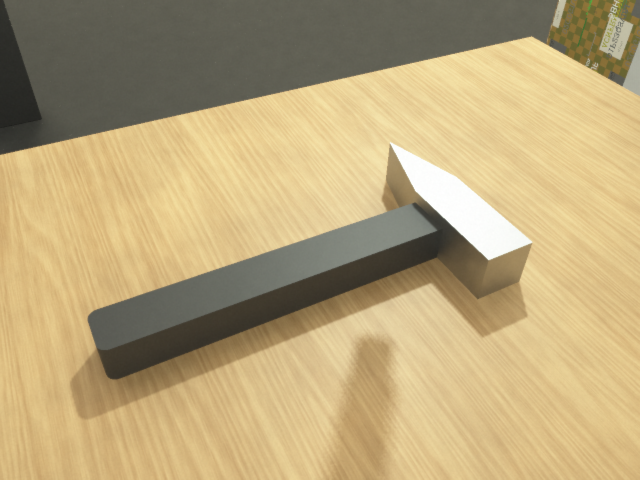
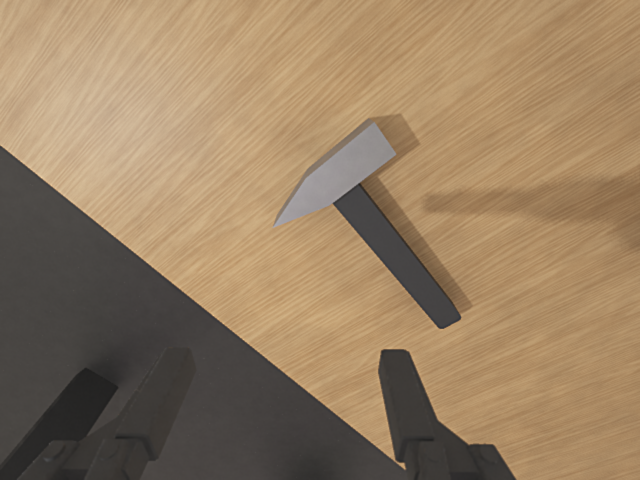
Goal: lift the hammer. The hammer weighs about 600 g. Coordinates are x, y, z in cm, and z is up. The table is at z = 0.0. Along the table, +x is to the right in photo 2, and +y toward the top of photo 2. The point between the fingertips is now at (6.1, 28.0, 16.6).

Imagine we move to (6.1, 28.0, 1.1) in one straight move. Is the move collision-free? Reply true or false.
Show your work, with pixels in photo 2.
Path of the gripper's tip: (286, 360) to (305, 211)
Height above the table: 16.6 cm to 1.1 cm
After 14.6 cm, a finger hits the hammer at (360, 209).
Answer: false
